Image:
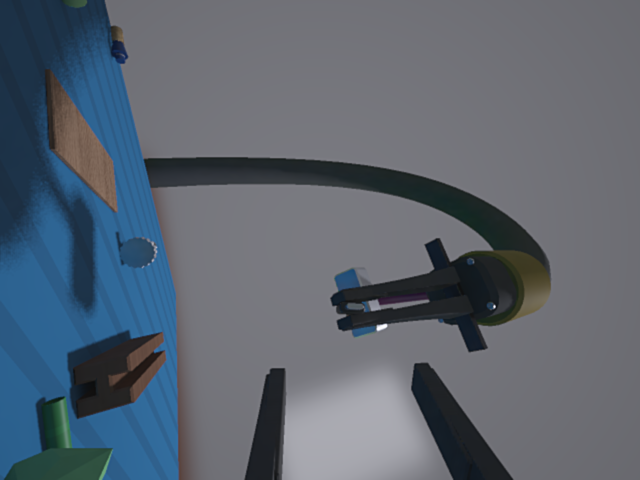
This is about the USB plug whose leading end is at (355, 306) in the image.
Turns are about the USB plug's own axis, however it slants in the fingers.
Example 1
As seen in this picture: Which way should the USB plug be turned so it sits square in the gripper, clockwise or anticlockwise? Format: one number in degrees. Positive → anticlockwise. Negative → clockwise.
15.7

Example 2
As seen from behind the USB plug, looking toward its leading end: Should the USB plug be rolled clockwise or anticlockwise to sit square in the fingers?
Clockwise

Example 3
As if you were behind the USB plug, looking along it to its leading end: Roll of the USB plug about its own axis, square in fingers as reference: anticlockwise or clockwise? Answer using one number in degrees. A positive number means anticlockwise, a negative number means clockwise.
15.7
